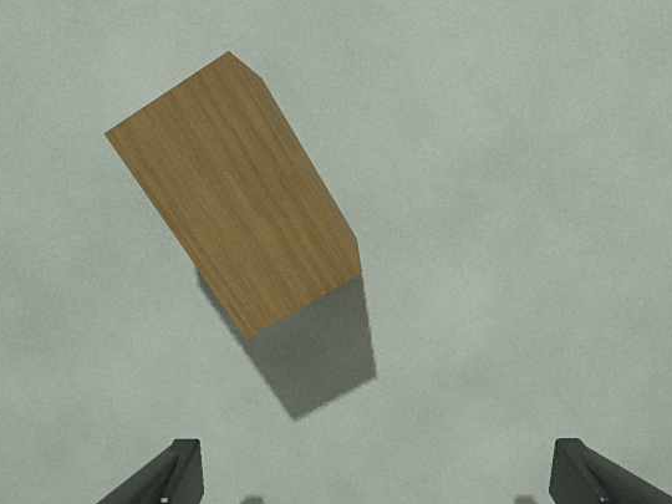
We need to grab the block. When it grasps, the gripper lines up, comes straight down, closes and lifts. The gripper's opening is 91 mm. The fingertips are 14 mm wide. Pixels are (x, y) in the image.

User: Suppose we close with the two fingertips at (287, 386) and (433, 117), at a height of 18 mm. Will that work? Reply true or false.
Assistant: false
